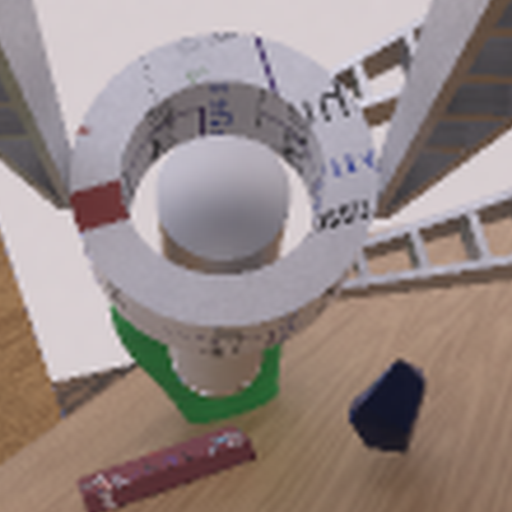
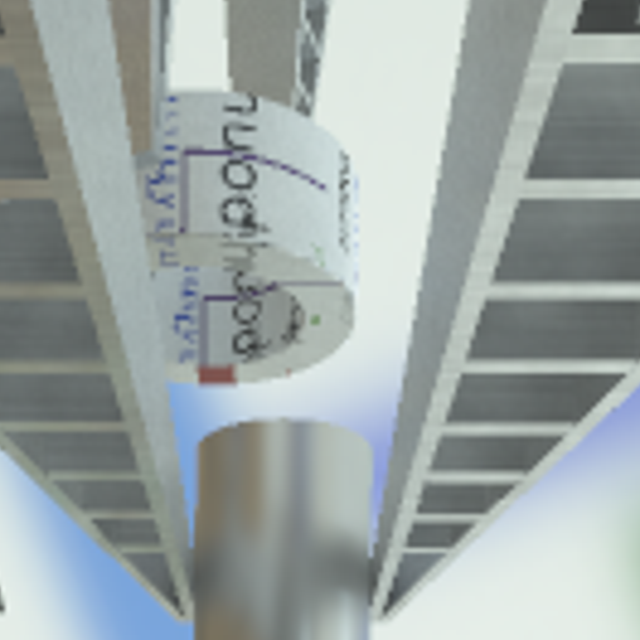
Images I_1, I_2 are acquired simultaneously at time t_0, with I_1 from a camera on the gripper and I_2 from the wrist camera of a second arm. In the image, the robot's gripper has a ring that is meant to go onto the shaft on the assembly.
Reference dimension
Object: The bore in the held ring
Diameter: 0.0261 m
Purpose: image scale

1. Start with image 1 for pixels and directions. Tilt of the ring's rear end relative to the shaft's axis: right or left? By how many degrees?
0°

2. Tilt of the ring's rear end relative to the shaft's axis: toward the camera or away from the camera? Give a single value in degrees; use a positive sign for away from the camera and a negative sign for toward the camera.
0

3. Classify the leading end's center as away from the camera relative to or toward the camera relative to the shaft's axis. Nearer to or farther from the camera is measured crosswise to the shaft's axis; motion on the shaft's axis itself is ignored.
toward

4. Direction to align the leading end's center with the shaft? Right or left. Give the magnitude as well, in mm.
right, 0.1 mm
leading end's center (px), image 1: [221, 221]
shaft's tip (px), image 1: [222, 194]
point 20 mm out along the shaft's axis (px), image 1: [224, 144]
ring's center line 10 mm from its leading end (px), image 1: [222, 195]
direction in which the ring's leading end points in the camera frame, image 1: [0.03, 0.18, 0.98]
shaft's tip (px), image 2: [283, 453]
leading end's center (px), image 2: [204, 320]
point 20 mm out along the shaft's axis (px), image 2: [285, 297]
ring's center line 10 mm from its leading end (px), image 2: [205, 245]
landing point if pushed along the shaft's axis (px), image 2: [202, 463]
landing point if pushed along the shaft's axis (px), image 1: [219, 260]

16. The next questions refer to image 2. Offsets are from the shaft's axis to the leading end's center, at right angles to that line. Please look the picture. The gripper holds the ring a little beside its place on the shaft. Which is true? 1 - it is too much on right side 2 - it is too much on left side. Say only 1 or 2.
2

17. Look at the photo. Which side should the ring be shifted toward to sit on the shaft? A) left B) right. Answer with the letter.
B
